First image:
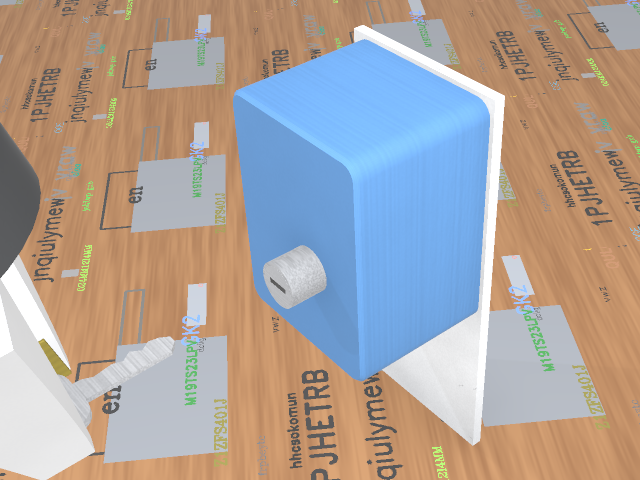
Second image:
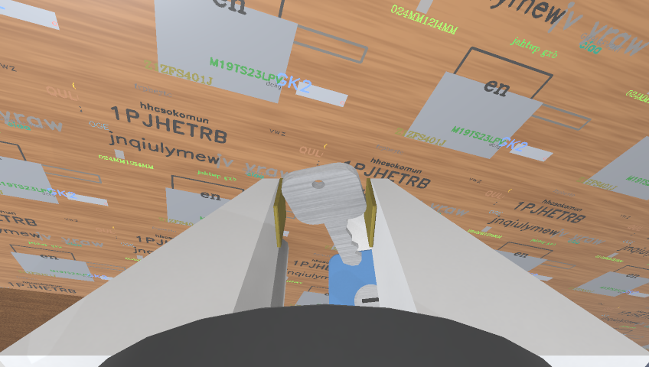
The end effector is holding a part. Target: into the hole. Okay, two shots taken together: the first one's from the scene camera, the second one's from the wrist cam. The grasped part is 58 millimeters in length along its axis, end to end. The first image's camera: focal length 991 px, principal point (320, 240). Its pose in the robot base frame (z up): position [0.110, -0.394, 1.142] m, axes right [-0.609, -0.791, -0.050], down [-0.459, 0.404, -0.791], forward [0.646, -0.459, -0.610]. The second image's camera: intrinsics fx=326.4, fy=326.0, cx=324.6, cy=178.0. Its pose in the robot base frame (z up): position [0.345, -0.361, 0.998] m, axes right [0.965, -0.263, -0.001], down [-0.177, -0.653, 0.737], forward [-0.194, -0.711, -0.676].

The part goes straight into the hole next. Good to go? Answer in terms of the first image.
Yes. It's lined up and straight, so slide it straight in.
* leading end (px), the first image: (172, 340)
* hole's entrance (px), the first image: (277, 285)
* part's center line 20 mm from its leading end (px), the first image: (117, 372)
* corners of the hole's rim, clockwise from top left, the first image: (270, 276), (285, 289), (285, 294), (270, 281)
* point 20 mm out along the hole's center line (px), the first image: (227, 312)
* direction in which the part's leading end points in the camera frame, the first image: [0.78, -0.43, 0.46]
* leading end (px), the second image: (355, 263)
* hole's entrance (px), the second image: (370, 300)
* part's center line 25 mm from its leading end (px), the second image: (340, 230)
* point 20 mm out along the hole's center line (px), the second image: (363, 283)
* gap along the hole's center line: 40.5 mm
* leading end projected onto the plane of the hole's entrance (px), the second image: (370, 300)
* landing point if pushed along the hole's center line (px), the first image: (277, 285)
